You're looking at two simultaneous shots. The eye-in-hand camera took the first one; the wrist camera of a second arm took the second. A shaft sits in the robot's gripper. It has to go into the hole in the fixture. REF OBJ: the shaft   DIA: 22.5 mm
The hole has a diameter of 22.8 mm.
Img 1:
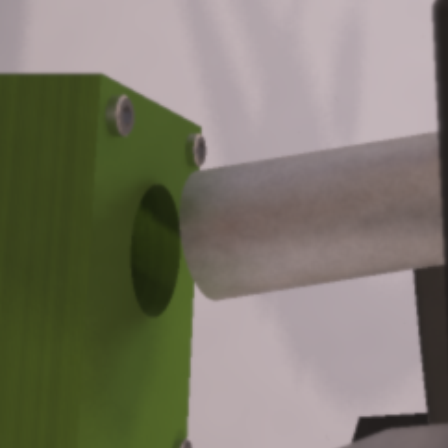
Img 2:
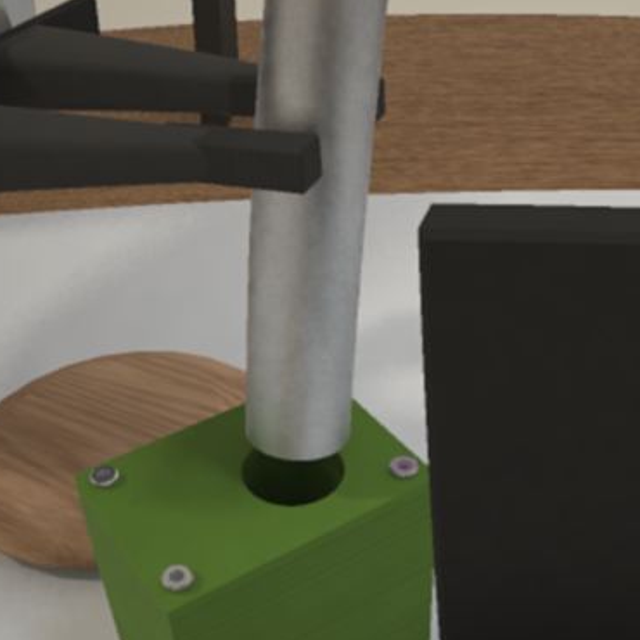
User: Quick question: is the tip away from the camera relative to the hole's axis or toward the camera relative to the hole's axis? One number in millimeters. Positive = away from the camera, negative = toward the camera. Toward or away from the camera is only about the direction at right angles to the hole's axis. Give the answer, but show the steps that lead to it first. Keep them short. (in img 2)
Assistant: Img 2: tip at (297, 431), hole at (292, 469)
Img 1: tip at (209, 235), hole at (157, 250)
Let g be the gap along the axis, d the offset away from img 2's camera, and s the offset to the right in img 2
s ≈ 1.6 mm
In img 2 it looks 8.1 mm out along the axis: 0.74 g + 0.68 d = 8.1
In img 1 it looks 8.1 mm out along the axis: 0.94 g - 0.29 d + 0.19 s = 8.1
Solving: g = 9.0 mm, d = 2.2 mm
Answer: +2.2
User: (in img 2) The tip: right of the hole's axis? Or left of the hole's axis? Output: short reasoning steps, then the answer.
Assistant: Tip at (297, 431), hole at (292, 469)
Gap along the axis ≈ 9.0 mm
Pushed straight in, it lands at (299, 462)
Its miss has a component of 7.1 px right
Scale that way ≈ 4.54 px/mm
Offset = 7.1 / 4.54 = 1.6 mm
Answer: right
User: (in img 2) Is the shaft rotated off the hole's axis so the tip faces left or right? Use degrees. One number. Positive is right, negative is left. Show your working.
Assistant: Tip at (297, 431)
50 mm back along its center line: (308, 208)
If it were straight, that would be at (289, 224)
The difference has a component of 19.7 px right
At about 5.26 px/mm, that's 19.7 / 5.26 = 3.7 mm
Its rear end leans asin(3.7 / 50) = 4° that way, so its tip points left
Answer: -4
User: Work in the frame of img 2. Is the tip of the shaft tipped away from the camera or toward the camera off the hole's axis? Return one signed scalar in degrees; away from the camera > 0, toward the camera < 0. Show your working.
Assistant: If it were straight, the shaft would be seen about 50° from end-on
It's seen about 59° from end-on
Its rear end leans 59 - 50 = 9° away from the camera, so its tip points toward the camera
Answer: -9
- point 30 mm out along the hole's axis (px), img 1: (334, 248)
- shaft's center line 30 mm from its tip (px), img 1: (381, 207)
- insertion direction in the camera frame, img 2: [-0.12, 0.80, 0.59]
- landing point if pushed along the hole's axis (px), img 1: (155, 235)
